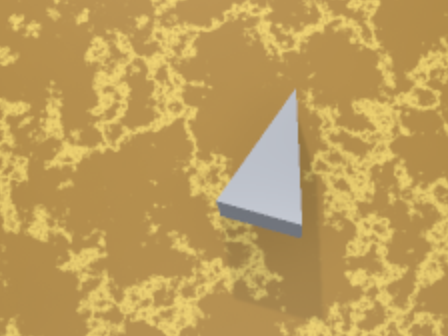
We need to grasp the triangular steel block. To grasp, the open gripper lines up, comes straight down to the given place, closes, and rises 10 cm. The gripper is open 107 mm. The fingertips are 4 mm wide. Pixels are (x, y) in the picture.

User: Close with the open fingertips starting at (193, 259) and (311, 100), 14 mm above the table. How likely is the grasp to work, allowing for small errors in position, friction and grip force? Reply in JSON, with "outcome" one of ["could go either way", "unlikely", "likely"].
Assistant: {"outcome": "could go either way"}
